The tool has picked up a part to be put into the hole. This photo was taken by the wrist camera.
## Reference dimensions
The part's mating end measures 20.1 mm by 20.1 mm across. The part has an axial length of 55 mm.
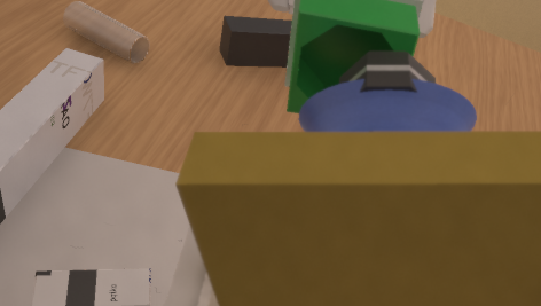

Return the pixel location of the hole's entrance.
(349, 75)
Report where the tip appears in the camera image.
(387, 86)
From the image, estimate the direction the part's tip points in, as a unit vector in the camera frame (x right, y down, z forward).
[-0.01, -0.71, 0.71]
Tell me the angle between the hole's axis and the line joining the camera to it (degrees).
31.4 degrees
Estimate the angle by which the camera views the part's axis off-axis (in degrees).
33.8 degrees
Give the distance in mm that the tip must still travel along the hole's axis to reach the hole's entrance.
1.2 mm
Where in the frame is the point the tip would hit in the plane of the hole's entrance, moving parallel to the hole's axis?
(386, 83)
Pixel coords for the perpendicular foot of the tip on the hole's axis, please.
(349, 78)
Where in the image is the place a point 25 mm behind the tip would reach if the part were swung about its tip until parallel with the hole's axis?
(391, 159)
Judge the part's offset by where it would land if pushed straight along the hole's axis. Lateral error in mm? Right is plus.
8.1 mm
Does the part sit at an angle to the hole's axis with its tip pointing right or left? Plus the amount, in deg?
right, 1.3 degrees
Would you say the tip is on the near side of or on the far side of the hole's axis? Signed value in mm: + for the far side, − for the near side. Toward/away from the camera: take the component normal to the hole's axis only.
2.1
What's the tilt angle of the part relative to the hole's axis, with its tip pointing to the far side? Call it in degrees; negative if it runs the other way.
-1.4
